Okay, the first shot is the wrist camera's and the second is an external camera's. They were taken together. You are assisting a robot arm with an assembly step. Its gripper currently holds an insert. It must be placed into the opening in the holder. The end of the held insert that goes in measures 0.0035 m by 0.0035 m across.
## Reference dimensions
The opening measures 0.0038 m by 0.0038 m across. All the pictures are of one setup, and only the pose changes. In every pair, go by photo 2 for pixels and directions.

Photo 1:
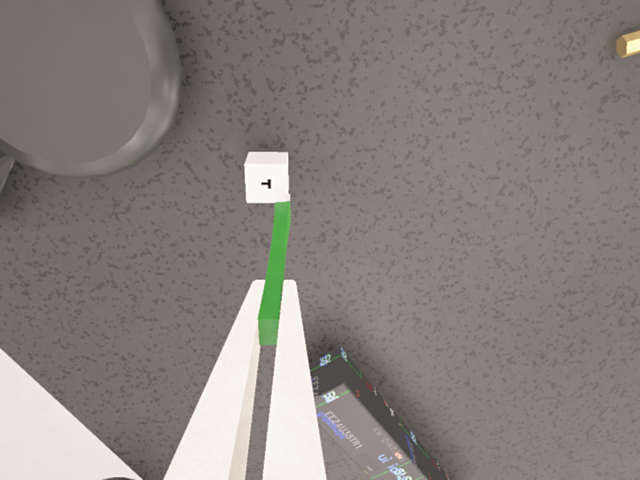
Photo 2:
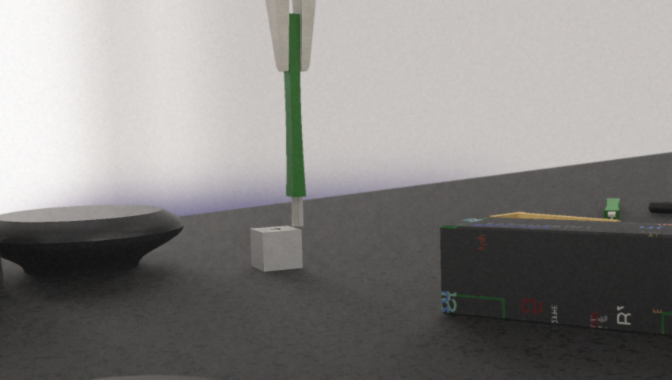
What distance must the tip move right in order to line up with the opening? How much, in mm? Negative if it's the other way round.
-7.8
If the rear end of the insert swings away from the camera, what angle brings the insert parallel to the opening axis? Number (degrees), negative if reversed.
0
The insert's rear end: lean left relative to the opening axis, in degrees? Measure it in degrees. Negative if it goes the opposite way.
0
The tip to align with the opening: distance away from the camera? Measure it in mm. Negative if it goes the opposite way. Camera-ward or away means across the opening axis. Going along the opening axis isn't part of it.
2.6
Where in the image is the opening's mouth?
[275, 229]
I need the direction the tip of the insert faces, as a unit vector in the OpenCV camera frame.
[0.03, 1.00, 0.08]
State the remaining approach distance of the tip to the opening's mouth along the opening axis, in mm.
1.1 mm

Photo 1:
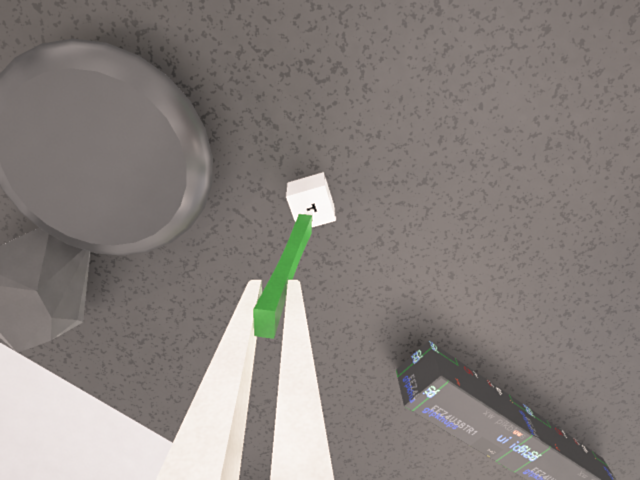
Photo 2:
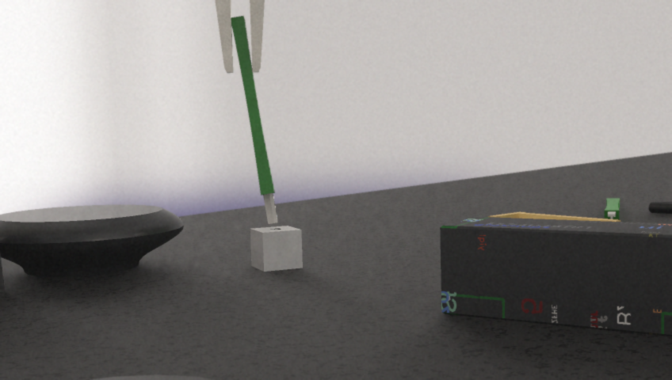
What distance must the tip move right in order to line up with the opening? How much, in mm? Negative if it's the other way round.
0.8
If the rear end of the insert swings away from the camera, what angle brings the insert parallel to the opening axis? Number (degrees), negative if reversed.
-6
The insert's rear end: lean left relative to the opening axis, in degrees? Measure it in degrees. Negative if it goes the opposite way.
8
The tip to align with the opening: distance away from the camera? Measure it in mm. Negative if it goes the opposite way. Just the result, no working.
1.0
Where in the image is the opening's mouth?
[275, 229]
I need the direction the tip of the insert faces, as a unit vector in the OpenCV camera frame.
[0.17, 0.99, -0.01]
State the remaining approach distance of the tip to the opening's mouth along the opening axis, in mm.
2.3 mm
